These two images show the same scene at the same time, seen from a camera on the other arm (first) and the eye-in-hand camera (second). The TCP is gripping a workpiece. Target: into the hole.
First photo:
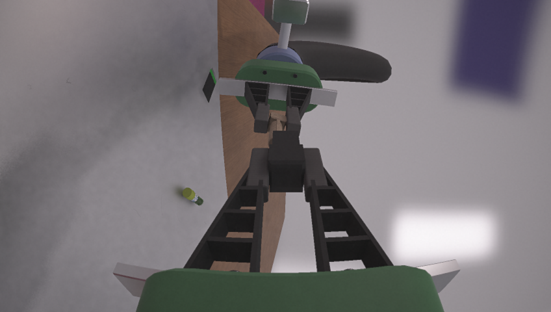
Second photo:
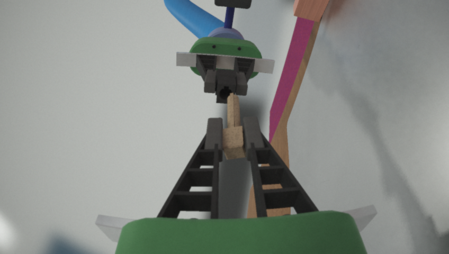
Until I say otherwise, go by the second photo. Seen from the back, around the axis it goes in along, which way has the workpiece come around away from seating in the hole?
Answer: Counterclockwise

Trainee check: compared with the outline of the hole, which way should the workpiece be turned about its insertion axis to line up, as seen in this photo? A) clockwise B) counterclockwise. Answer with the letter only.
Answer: A

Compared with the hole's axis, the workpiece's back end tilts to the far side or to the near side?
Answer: Far side

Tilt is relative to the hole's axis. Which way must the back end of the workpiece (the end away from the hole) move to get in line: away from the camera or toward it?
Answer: Toward it

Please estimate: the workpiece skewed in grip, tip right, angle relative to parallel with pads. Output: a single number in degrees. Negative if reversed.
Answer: +1.1

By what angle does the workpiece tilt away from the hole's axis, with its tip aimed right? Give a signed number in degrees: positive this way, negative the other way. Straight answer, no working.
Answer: +1.4

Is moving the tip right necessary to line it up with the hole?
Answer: No

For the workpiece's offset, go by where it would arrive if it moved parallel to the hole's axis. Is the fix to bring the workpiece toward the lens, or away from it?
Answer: Toward the lens, 3.3 mm.

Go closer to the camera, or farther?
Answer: Closer.

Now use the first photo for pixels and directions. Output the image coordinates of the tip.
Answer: (275, 144)

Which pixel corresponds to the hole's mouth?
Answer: (285, 143)

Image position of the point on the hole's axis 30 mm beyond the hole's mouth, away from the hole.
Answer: (284, 123)

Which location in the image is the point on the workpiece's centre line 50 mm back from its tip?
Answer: (276, 124)

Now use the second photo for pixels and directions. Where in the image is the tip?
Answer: (233, 98)

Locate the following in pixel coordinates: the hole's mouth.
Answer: (225, 94)

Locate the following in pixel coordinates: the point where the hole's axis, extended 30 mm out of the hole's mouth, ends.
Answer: (226, 111)

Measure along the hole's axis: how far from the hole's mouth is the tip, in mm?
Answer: 3.1 mm

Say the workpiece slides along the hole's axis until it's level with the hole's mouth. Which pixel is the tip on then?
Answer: (233, 97)

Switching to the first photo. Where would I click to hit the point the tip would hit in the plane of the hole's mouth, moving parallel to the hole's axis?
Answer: (275, 146)

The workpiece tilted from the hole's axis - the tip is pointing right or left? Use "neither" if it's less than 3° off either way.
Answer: neither
